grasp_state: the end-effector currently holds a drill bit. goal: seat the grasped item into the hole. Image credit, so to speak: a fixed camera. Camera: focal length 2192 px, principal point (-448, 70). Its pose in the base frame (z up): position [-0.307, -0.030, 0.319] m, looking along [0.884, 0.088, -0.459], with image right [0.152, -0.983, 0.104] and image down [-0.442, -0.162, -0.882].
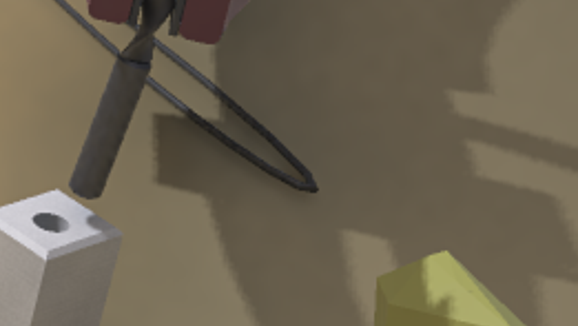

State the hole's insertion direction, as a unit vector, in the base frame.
[0.00, 0.00, -1.00]

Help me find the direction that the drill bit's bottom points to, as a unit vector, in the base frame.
[0.03, 0.10, -0.99]

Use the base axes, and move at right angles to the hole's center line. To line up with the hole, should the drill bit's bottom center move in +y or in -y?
+y

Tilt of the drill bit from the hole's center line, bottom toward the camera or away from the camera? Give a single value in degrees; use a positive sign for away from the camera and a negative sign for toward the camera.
0

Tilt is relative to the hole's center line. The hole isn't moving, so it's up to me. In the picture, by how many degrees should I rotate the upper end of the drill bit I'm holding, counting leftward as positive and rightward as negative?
6°

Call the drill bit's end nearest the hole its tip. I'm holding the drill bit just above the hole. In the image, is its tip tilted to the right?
No

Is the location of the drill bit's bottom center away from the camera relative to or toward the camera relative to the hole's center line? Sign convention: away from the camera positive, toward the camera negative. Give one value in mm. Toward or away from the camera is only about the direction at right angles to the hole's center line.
7

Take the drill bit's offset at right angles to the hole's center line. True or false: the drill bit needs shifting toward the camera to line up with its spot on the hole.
True

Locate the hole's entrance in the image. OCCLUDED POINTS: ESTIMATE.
(50, 222)

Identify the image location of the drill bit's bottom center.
(84, 191)

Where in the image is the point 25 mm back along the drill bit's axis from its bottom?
(117, 106)

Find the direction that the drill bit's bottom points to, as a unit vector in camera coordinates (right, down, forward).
[-0.20, 0.85, 0.49]

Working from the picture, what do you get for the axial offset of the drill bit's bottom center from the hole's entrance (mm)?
7 mm

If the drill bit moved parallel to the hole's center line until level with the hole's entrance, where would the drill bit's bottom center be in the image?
(78, 215)
